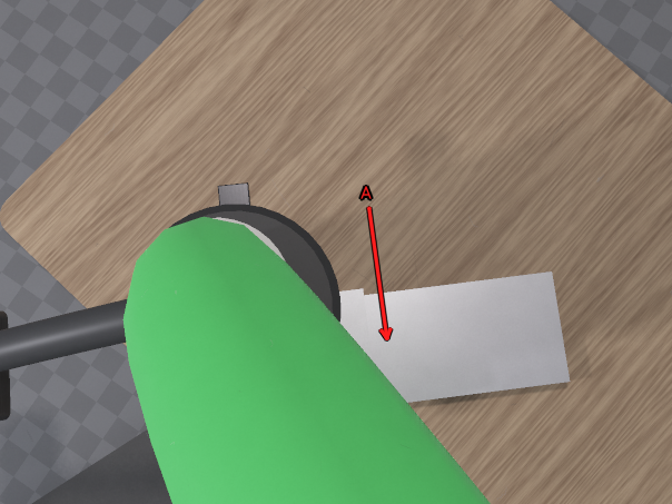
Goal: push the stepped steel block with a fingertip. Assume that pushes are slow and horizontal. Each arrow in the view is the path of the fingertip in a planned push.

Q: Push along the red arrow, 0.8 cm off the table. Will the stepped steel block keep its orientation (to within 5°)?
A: Yes.

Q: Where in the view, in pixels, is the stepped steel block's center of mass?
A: (391, 347)

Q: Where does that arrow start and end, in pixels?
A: From (369, 208) to (386, 338)
